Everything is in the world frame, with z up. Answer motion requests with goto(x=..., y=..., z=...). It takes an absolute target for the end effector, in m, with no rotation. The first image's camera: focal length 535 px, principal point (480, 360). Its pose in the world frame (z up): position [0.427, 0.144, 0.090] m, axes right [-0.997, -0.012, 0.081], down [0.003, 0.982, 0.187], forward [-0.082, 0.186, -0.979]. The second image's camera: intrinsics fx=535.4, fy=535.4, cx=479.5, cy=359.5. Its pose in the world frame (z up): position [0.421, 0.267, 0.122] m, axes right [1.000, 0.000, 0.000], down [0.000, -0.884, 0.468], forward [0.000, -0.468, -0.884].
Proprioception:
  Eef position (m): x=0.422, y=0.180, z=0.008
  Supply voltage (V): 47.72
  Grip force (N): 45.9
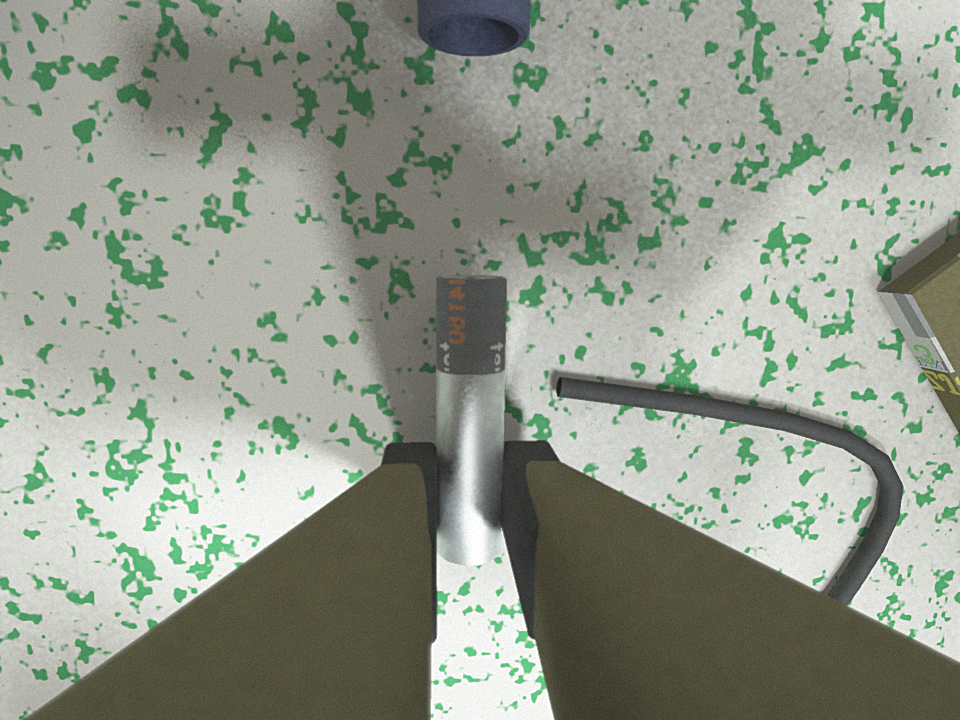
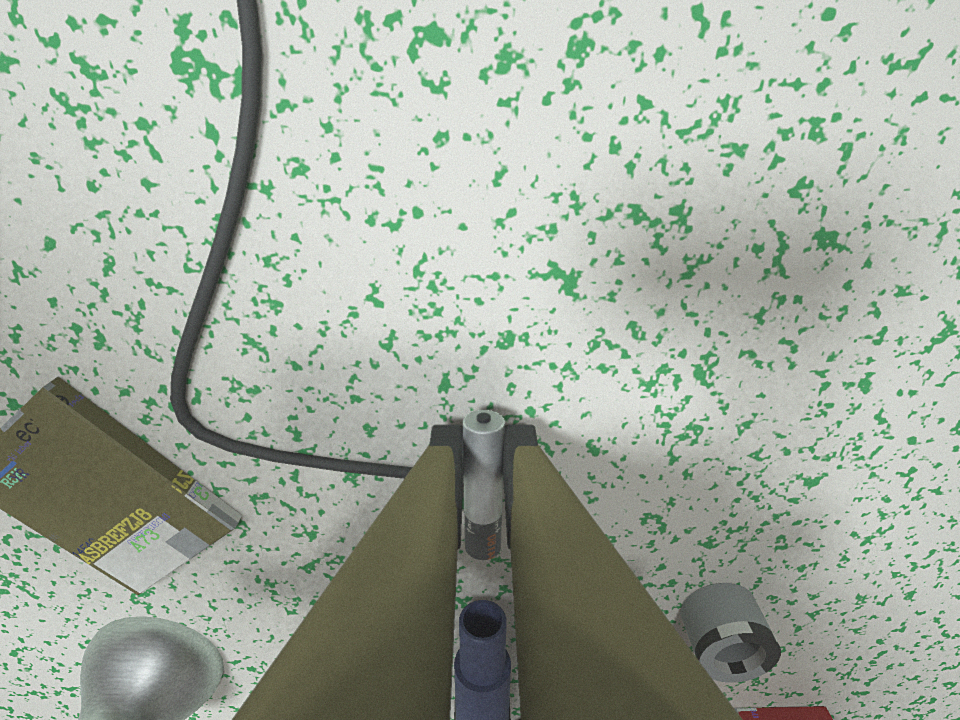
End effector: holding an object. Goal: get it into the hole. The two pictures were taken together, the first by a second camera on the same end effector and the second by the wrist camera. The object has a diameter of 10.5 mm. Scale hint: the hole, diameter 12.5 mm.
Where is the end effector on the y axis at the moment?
0.180
